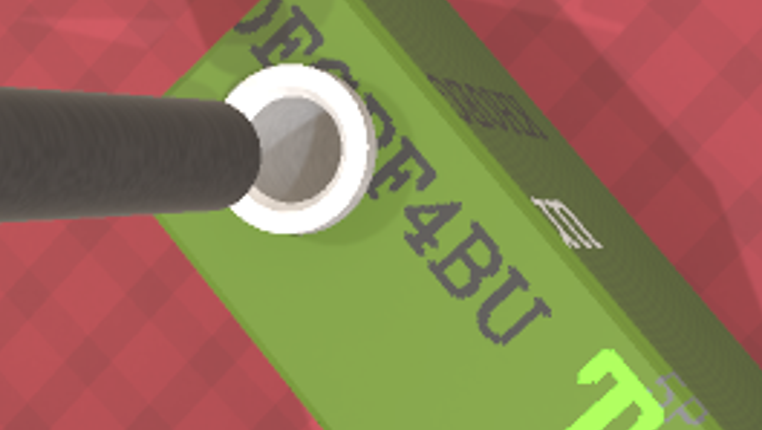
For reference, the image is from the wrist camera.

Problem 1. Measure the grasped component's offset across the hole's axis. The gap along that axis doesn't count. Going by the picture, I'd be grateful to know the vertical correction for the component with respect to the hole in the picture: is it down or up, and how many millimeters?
Up, 1.4 mm
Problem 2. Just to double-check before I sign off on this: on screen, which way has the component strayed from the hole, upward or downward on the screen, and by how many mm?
Downward, 1.4 mm
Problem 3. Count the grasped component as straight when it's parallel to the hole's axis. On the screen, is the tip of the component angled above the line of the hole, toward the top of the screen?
Yes
